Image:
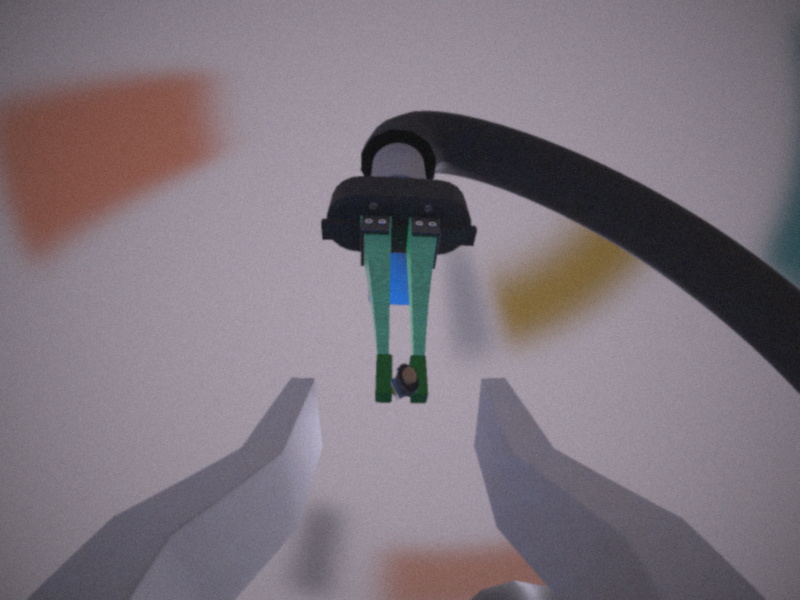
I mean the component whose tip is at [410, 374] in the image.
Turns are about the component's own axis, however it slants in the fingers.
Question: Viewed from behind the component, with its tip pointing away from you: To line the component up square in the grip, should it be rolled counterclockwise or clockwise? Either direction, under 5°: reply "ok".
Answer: counterclockwise
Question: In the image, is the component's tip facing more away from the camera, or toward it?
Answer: toward
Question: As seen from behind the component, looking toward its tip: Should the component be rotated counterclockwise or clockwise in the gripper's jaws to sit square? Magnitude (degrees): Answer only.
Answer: 27° counterclockwise
